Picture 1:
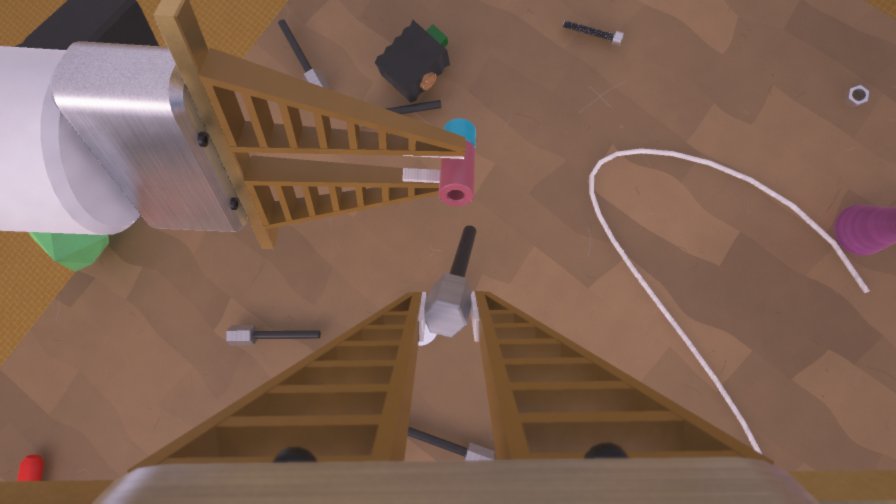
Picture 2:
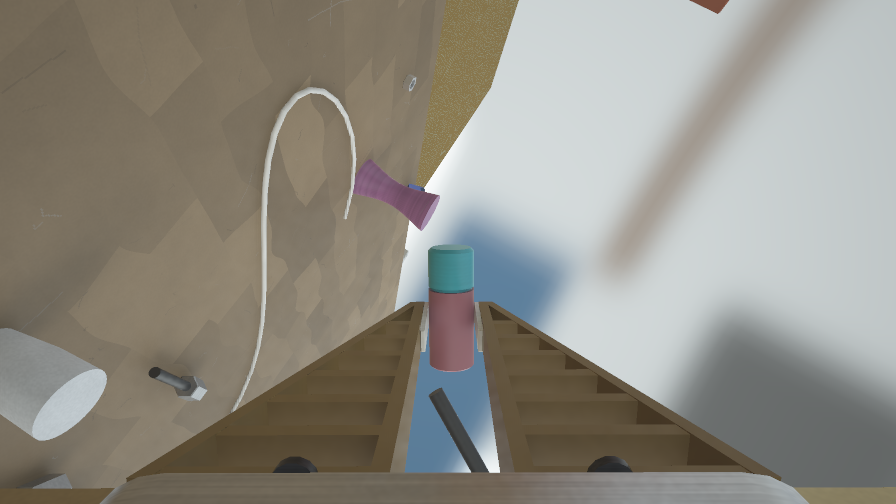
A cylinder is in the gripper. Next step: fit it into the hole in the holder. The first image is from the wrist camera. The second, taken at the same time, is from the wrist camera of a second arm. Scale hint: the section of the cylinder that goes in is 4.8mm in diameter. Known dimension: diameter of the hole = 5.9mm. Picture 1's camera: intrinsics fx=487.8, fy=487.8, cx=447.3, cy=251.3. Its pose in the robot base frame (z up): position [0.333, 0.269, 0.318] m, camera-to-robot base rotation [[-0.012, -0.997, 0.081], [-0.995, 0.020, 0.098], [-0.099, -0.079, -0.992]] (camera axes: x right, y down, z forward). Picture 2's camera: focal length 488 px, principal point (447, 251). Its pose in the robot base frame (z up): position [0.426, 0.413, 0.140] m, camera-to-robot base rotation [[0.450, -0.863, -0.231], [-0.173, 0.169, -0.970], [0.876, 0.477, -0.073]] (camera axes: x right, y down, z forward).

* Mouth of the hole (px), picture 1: (456, 196)
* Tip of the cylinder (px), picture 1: (469, 231)
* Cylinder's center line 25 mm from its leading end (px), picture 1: (460, 265)
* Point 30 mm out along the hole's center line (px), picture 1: (452, 268)
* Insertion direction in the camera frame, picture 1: [0.05, -0.84, 0.53]
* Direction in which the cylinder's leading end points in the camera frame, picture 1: [0.16, -0.46, 0.88]
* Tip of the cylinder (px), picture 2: (435, 392)
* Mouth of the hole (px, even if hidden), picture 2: (451, 363)
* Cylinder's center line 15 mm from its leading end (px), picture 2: (459, 435)
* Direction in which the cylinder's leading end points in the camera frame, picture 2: [-0.49, -0.87, 0.02]
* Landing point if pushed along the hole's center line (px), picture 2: (434, 356)
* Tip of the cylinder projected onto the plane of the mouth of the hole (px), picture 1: (470, 206)
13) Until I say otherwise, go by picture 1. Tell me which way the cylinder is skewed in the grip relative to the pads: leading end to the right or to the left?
Right
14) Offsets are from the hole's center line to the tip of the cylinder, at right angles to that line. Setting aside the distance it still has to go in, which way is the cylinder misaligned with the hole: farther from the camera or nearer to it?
Farther
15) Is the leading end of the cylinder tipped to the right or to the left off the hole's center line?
Right
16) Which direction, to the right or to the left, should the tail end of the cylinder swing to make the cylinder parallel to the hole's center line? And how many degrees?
Right, 7 degrees
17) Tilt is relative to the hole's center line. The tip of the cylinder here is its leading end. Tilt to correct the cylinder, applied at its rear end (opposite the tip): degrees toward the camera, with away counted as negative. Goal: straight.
-30°
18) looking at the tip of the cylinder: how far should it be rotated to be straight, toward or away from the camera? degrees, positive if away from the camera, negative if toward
-30°
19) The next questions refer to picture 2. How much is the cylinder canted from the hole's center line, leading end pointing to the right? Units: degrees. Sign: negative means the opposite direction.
-29
